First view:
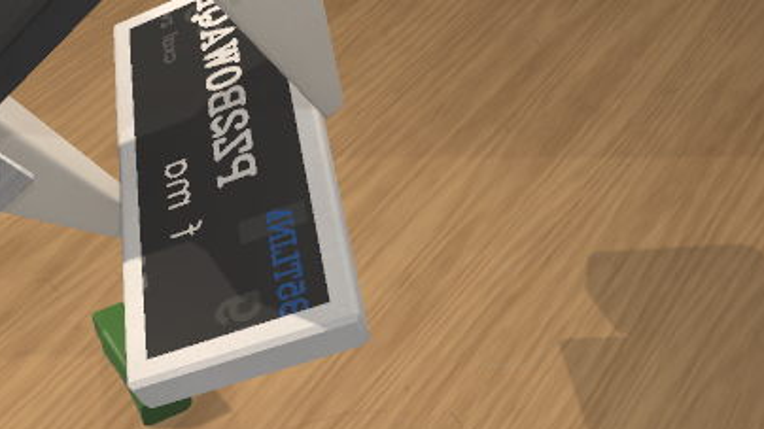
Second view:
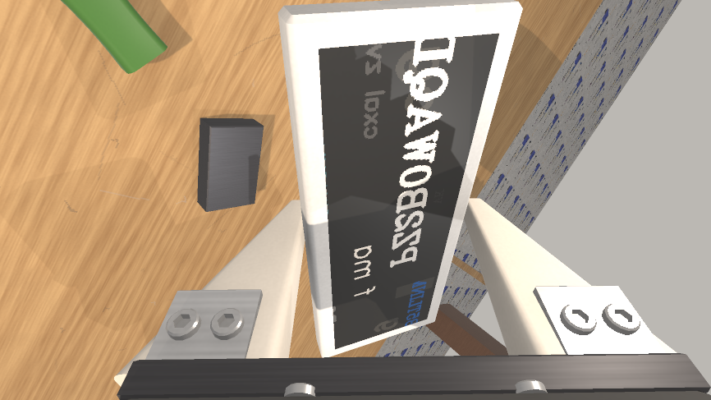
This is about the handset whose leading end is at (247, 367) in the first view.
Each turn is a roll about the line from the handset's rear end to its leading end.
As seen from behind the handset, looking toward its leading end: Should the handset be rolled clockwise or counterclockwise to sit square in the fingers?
clockwise
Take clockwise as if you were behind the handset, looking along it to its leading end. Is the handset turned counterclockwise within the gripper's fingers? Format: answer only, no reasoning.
yes
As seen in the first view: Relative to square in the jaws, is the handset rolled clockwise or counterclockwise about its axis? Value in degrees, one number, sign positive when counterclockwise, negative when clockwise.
-19
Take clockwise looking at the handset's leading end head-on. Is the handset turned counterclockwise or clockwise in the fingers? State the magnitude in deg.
19° clockwise
